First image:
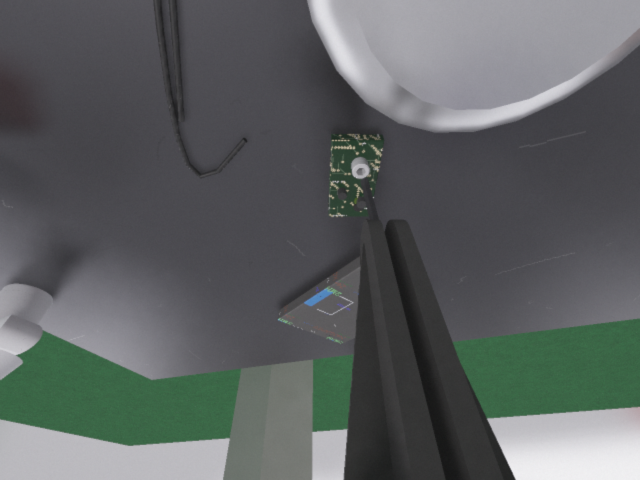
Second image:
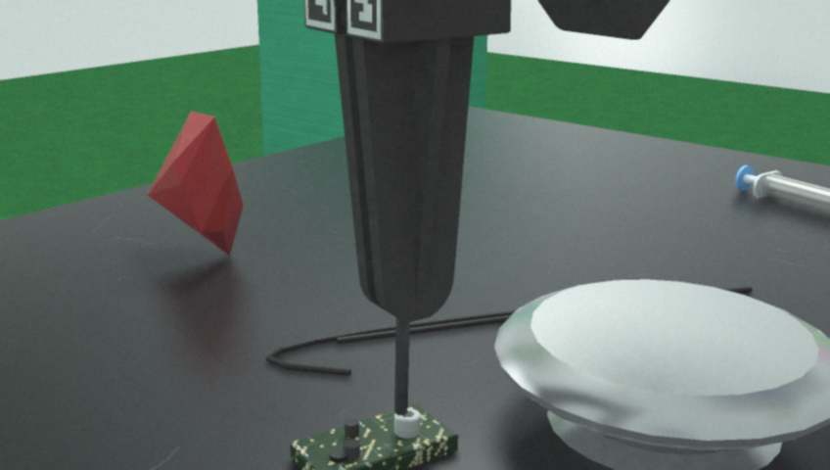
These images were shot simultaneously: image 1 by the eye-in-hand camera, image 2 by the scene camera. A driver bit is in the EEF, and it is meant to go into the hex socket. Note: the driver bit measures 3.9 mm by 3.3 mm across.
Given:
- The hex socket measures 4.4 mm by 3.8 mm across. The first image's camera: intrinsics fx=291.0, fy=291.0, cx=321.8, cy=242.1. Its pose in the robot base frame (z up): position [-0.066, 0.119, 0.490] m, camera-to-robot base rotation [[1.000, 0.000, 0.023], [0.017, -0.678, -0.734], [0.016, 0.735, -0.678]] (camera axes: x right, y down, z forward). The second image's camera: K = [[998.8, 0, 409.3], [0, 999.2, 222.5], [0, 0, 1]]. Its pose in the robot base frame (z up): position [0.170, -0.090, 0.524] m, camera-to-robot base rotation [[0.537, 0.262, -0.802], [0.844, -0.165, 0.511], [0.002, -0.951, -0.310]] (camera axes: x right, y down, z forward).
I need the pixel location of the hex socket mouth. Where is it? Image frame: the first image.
(360, 171)
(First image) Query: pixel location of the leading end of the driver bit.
(364, 180)
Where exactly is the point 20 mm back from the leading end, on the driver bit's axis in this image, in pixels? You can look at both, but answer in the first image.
(372, 211)
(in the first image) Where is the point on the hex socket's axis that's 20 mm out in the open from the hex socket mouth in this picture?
(366, 201)
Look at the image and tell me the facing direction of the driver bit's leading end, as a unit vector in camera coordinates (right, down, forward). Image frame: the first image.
[-0.05, -0.73, 0.68]
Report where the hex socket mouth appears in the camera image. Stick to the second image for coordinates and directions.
(407, 414)
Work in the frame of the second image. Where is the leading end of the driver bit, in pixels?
(400, 413)
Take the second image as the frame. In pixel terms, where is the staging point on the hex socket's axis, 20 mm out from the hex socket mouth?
(407, 350)
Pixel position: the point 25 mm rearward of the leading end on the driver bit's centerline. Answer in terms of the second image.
(402, 333)
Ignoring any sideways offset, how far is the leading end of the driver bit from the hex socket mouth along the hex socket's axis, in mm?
2 mm
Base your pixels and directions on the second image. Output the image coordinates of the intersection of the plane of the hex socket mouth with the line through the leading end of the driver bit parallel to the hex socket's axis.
(400, 419)
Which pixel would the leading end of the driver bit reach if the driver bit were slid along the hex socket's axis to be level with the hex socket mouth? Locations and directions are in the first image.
(363, 178)
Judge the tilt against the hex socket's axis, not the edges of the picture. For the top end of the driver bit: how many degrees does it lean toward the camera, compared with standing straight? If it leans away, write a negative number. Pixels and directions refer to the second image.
+2°
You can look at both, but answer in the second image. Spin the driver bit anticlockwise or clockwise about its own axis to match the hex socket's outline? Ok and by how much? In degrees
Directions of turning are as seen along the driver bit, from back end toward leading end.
Hard to tell from this view: somewhere between 19° clockwise and 10° anticlockwise. I'd look again from closer, or from another side.
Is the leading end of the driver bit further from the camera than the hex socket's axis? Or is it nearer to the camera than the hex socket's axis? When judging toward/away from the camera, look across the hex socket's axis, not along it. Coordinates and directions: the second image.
nearer
